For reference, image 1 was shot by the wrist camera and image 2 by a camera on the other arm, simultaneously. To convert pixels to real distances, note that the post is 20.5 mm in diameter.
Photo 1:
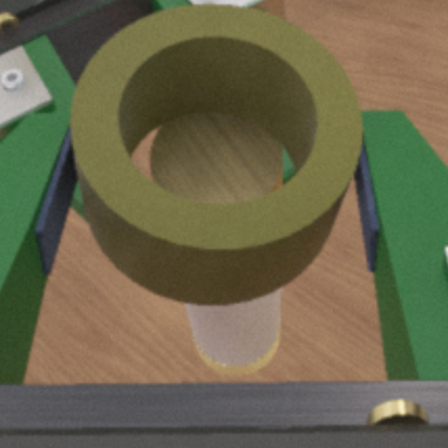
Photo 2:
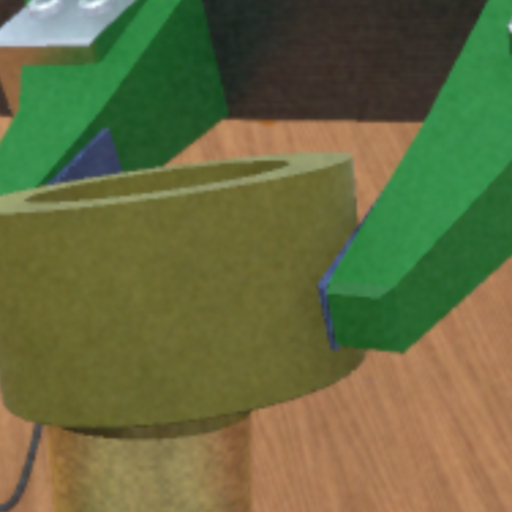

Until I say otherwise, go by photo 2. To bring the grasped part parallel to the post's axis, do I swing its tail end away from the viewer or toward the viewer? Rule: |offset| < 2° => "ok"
ok
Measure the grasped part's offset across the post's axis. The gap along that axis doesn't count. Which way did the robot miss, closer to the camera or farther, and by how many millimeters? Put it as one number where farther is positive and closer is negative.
+4.9 mm
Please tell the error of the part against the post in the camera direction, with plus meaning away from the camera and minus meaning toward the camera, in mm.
+4.9 mm
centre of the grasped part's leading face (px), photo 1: (212, 184)
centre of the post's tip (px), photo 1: (216, 155)
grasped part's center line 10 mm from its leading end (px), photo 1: (215, 150)
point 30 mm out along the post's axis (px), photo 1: (203, 42)
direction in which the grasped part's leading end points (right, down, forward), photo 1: [-0.10, 0.54, 0.84]
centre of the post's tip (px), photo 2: (149, 408)
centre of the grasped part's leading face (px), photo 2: (184, 372)
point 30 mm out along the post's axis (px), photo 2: (137, 79)
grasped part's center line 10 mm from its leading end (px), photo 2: (170, 274)
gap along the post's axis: 2.3 mm
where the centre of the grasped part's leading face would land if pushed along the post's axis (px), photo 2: (184, 394)
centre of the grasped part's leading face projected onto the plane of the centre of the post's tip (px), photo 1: (213, 191)
